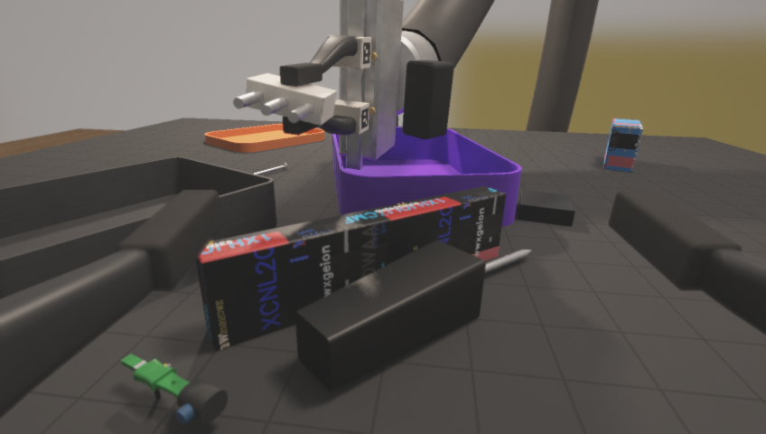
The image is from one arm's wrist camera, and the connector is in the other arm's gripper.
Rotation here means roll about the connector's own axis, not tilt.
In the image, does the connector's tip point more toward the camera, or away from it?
Toward
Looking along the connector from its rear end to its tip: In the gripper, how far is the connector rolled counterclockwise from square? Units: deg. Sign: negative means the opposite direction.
+10
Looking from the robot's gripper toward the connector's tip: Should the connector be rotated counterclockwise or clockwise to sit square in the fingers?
Clockwise
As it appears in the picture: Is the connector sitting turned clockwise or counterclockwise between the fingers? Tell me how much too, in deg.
Clockwise, 10°
